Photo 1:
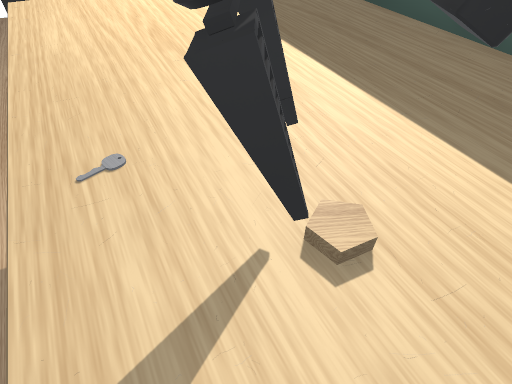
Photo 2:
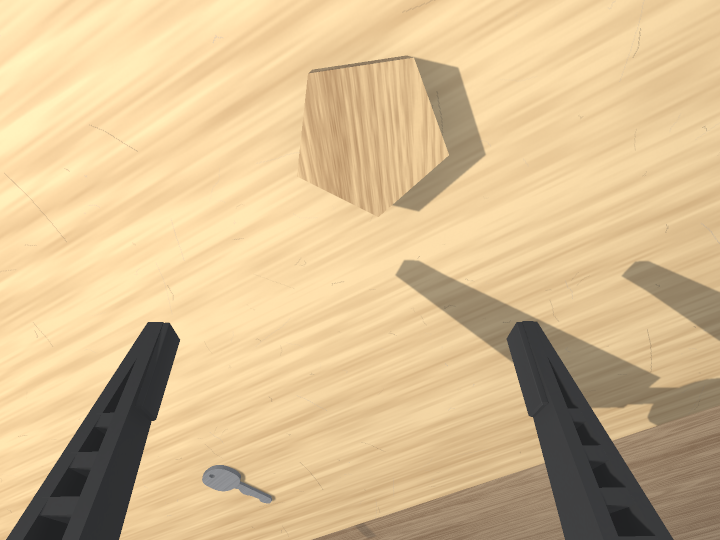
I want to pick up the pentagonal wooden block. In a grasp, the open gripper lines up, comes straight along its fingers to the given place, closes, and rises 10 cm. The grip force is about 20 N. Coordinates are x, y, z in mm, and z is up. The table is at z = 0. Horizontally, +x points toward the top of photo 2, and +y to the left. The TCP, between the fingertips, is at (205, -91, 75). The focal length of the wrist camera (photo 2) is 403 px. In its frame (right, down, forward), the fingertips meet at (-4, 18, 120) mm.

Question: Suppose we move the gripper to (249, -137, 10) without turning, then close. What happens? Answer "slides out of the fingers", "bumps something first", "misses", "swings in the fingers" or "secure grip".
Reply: bumps something first
